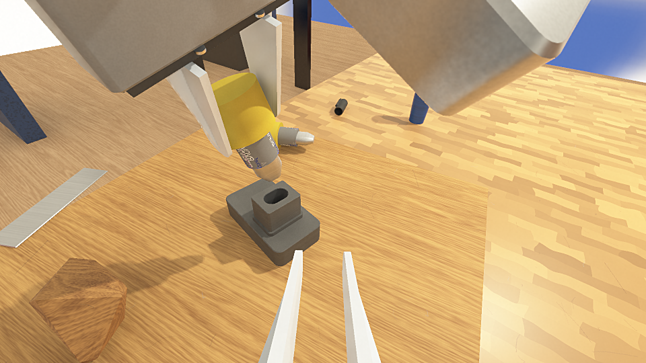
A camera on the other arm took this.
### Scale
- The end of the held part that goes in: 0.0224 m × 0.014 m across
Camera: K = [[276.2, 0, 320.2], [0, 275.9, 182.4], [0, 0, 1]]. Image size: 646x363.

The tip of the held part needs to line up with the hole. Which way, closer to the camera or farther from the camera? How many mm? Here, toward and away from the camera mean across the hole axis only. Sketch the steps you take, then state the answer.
Bottom at [273, 176], hole at [275, 195]
Gap along the axis ≈ 28.6 mm
Pushed straight in, it lands at [276, 201]
Its miss has a component of 5.9 px closer to the camera
Scale that way ≈ 0.77 px/mm
Offset = 5.9 / 0.77 = 7.7 mm
=> Farther, 7.7 mm
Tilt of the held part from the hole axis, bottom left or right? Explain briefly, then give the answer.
Bottom at [273, 176]
50 mm back along its center line: [245, 128]
If it were straight, that would be at [268, 121]
The difference has a component of 23.0 px left
At about 1.47 px/mm, that's 23.0 / 1.47 = 15.6 mm
Its top leans asin(15.6 / 50) = 18° that way, so its bottom points right
=> Right
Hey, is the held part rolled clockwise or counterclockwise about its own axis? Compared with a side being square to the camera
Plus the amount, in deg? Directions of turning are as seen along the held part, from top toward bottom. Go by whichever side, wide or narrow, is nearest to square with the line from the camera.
Clockwise, 1°
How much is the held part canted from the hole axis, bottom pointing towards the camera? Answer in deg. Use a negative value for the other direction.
-4
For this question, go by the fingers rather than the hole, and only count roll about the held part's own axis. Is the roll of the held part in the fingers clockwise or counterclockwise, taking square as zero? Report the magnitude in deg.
Clockwise, 23°
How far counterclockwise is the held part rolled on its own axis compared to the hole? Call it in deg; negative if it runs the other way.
-18
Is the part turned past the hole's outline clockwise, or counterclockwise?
clockwise
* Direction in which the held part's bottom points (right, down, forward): [0.26, 0.65, 0.71]
